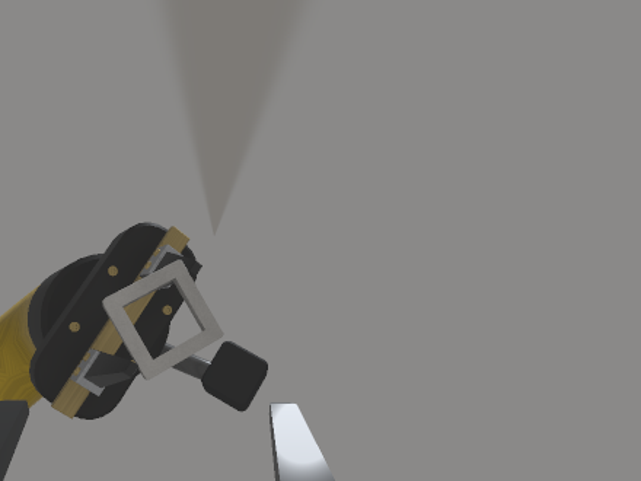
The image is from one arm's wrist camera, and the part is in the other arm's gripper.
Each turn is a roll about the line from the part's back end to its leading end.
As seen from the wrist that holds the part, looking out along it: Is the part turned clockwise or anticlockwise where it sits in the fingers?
Anticlockwise
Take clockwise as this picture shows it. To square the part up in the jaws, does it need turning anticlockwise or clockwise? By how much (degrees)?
Anticlockwise, 28°
